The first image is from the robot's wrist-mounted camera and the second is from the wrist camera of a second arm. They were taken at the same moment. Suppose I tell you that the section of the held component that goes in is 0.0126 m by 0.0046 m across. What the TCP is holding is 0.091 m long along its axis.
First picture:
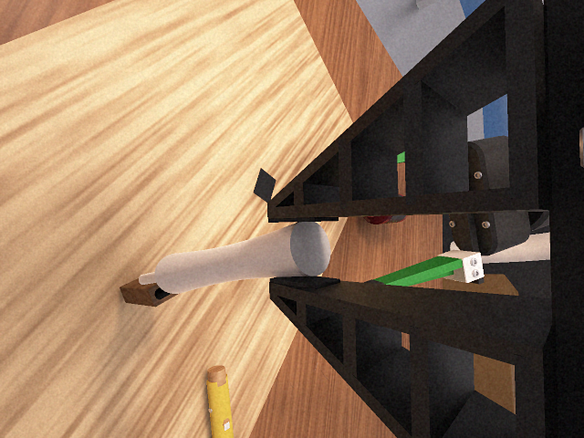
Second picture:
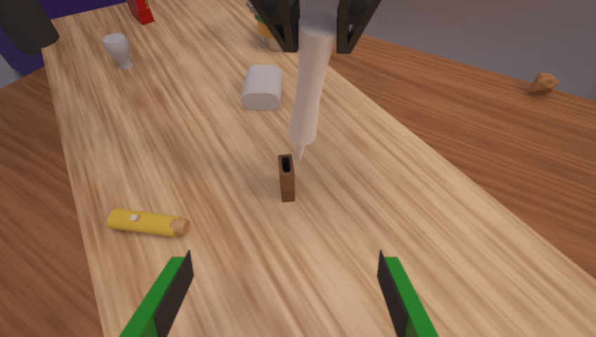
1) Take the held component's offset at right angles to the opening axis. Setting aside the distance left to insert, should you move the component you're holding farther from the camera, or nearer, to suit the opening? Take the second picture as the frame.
Nearer

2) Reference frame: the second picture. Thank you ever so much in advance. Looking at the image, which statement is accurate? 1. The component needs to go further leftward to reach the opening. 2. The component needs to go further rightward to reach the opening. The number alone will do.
1

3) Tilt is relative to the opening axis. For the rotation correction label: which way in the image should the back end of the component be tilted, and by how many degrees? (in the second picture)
Left, 5°

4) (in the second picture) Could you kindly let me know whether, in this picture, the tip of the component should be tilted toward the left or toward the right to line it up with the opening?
The tip should be tilted toward the right.

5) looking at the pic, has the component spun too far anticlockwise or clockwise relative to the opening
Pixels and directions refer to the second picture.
clockwise

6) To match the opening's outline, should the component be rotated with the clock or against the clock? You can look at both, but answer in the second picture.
against

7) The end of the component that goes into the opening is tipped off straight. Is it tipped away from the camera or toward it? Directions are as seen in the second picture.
away

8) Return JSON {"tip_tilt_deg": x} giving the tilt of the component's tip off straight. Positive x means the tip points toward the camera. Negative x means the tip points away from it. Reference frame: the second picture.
{"tip_tilt_deg": -4}

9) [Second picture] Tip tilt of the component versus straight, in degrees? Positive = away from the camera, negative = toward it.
+4°
